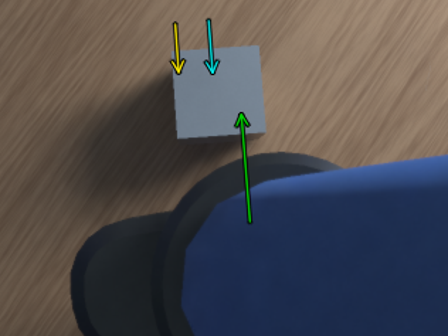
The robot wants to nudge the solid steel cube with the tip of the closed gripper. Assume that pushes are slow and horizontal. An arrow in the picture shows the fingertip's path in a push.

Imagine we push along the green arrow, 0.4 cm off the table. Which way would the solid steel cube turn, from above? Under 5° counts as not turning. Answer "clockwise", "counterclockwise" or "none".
counterclockwise
